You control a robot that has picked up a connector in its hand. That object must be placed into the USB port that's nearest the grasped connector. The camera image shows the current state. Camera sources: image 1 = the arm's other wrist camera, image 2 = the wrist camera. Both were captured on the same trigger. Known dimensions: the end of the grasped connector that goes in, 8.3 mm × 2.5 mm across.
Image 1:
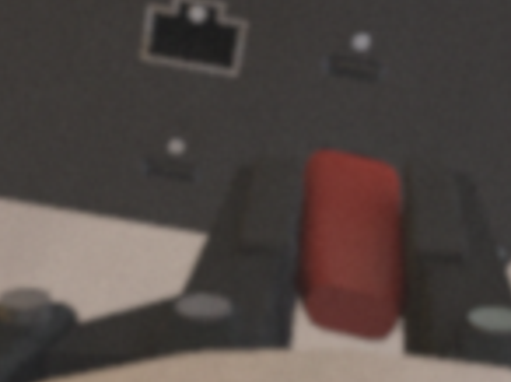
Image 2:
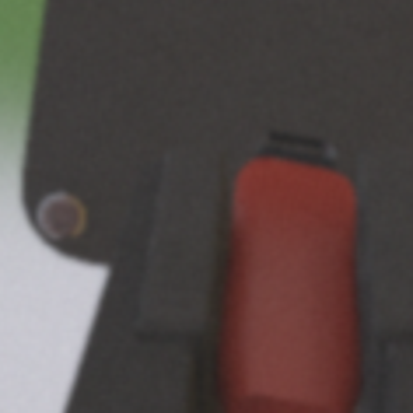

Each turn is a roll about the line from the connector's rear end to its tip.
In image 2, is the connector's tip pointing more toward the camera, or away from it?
Away
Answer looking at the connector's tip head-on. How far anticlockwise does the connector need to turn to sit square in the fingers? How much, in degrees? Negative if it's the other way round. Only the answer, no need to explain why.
-13
